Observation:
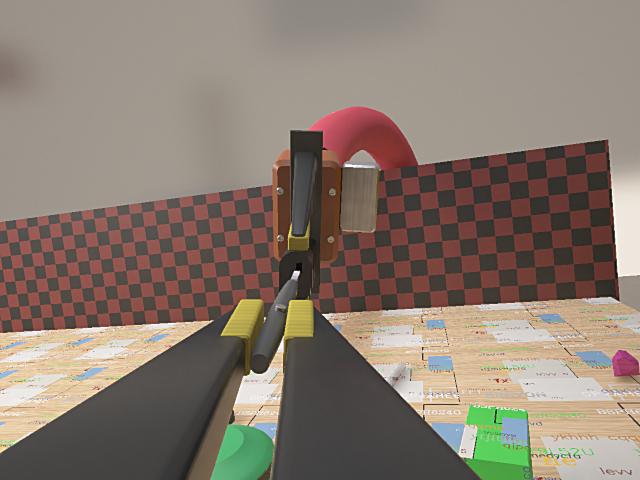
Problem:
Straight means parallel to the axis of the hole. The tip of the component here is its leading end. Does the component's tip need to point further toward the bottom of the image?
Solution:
Yes
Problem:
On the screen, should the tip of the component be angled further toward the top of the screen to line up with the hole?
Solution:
No
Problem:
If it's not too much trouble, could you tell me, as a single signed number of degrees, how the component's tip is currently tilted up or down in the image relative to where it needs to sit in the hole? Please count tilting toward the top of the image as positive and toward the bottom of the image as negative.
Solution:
+2°
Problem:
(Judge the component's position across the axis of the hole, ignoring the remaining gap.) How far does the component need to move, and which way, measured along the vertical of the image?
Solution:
1.3 mm toward the bottom
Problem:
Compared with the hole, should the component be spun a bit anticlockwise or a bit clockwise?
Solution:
anticlockwise
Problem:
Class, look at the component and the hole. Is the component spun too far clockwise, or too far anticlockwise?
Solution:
clockwise
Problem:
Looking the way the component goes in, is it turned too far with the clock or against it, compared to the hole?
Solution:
With it
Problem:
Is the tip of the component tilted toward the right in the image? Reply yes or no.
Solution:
yes
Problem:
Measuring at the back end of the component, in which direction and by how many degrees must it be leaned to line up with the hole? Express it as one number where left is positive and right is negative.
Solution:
-3°
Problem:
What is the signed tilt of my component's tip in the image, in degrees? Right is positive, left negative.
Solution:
3°
